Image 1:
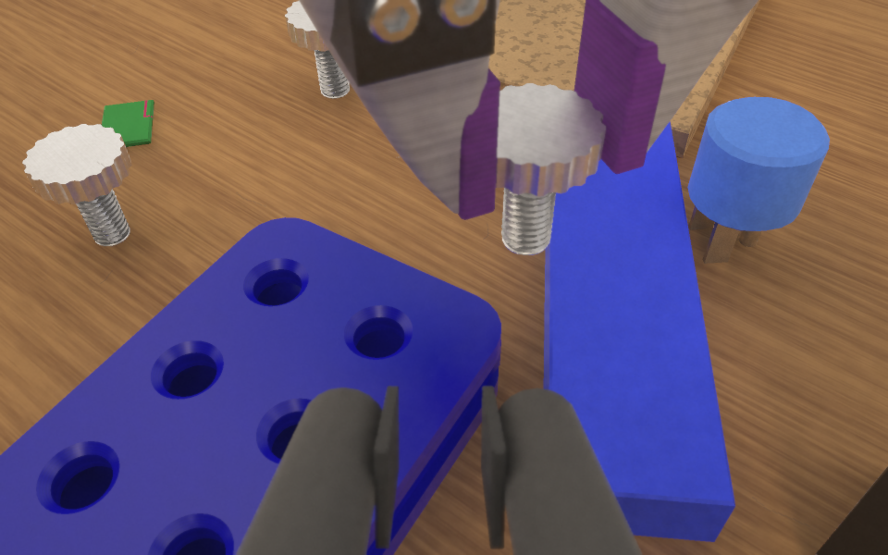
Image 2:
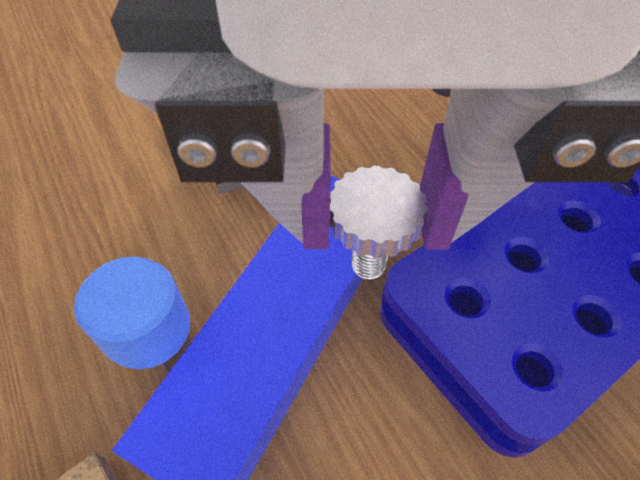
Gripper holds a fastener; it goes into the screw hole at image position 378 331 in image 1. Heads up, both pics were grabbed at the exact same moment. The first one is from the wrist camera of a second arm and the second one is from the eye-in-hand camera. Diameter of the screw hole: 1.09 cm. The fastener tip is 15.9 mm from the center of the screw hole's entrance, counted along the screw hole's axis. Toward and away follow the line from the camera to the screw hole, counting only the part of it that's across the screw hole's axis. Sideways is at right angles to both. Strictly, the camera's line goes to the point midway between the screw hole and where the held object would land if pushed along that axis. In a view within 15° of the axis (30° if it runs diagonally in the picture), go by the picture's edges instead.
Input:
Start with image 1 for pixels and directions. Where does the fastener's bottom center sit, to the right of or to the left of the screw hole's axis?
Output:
Right
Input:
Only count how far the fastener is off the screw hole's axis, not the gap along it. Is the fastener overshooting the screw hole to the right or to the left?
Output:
right
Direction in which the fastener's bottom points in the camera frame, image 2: [0.00, 0.58, 0.82]
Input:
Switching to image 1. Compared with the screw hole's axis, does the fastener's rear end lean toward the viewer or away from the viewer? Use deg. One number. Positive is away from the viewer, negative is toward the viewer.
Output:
0
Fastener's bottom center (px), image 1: (525, 239)
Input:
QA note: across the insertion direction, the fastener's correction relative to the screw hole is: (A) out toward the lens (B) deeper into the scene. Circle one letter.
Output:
A
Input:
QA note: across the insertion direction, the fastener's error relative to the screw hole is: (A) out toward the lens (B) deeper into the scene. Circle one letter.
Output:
B
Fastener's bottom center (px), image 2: (368, 265)
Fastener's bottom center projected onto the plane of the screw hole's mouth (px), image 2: (364, 292)
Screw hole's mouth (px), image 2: (467, 297)
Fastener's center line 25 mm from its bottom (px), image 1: (534, 139)
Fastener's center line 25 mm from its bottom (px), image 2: (376, 211)
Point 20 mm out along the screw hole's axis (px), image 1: (370, 265)
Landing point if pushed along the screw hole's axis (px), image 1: (521, 291)
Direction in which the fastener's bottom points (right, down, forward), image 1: [0.01, 0.67, 0.74]
